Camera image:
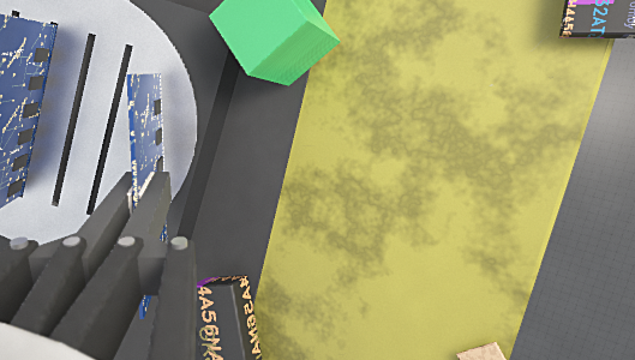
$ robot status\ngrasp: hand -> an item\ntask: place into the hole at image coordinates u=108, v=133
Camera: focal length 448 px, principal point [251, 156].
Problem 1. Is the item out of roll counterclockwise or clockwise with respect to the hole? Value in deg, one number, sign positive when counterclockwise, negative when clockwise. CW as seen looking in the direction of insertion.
17
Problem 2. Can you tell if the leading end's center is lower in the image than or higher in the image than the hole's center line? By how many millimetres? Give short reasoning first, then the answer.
Leading end at [162, 165], hole at [108, 133]
Gap along the axis ≈ 11.8 mm
Pushed straight in, it lands at [166, 160]
Its miss has a component of 27.5 px down in the image
Scale that way ≈ 1.82 px/mm
Offset = 27.5 / 1.82 = 15.1 mm
So: Lower, 15.1 mm
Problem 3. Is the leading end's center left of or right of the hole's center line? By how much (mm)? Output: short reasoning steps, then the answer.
Leading end at [162, 165], hole at [108, 133]
Gap along the axis ≈ 11.8 mm
Pushed straight in, it lands at [166, 160]
Its miss has a component of 56.0 px right
Scale that way ≈ 1.87 px/mm
Offset = 56.0 / 1.87 = 29.9 mm
So: Right, 29.9 mm
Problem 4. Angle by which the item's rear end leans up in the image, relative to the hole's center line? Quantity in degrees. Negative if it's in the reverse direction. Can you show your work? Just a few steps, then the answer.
Leading end at [162, 165]
50 mm back along its center line: [144, 190]
If it were straight, that would be at [144, 192]
The difference has a component of 2.7 px up in the image
At about 2.35 px/mm, that's 2.7 / 2.35 = 1.1 mm
Its rear end leans asin(1.1 / 50) = 1° that way, so its leading end points down in the image
So: 1
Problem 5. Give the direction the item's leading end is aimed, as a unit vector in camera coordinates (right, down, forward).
[-0.05, -0.19, 0.98]
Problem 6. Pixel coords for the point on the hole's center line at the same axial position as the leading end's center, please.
[102, 136]
